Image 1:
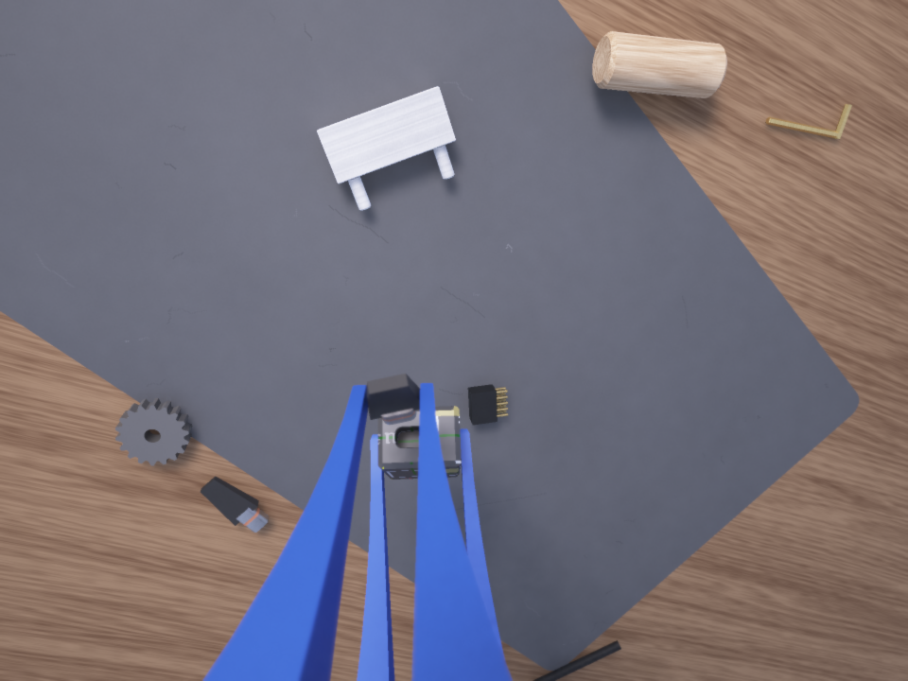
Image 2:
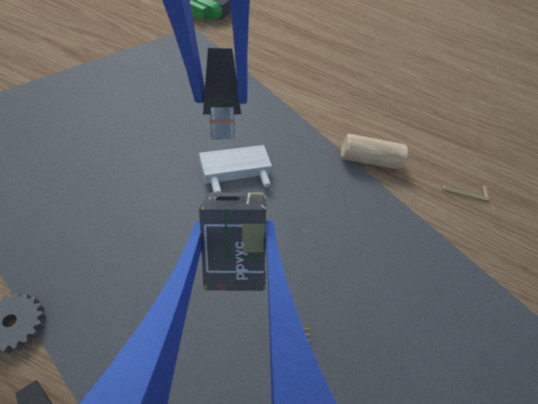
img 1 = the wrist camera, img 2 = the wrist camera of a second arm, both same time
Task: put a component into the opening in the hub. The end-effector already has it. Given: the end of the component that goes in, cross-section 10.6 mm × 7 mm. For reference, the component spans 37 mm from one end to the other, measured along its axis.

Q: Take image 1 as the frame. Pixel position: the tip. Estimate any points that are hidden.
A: (399, 412)
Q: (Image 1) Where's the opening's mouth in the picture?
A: (410, 436)
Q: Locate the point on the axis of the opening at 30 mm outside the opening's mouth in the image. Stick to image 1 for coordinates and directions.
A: (404, 421)
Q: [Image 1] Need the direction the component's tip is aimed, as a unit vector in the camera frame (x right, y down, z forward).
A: [-0.01, 0.31, 0.95]
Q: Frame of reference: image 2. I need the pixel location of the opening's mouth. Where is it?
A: (228, 198)
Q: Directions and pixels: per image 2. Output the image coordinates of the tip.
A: (222, 138)
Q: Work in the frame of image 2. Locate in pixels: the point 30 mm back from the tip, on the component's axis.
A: (220, 66)
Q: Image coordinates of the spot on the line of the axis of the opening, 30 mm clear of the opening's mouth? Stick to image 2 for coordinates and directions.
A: (226, 131)
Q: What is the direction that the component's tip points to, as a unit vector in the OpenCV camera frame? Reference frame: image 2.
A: [-0.01, 0.95, 0.30]
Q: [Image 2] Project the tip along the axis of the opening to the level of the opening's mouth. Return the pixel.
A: (224, 195)
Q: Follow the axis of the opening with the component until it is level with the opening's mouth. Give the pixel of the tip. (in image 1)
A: (405, 426)
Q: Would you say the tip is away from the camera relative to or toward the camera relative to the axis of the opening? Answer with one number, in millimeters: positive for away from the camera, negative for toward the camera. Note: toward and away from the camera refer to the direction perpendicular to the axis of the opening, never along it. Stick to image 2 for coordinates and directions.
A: 4
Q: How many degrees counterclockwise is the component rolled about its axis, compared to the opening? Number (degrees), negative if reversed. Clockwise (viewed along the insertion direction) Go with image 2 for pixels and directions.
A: 10
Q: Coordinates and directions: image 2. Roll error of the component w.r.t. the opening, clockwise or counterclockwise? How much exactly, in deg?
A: Counterclockwise, 10 degrees
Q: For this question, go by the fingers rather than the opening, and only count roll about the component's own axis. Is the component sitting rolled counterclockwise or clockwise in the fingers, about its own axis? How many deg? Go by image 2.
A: Counterclockwise, 10 degrees
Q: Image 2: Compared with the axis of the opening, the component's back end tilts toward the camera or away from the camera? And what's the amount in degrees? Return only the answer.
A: 0 degrees
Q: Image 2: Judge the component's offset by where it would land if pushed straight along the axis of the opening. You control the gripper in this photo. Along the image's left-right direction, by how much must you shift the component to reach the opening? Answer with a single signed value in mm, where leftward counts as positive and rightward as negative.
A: -2 mm
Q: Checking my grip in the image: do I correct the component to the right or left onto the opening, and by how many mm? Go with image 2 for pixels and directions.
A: Right, 2 mm
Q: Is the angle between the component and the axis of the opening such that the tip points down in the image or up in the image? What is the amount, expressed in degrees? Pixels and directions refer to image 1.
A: 0 degrees
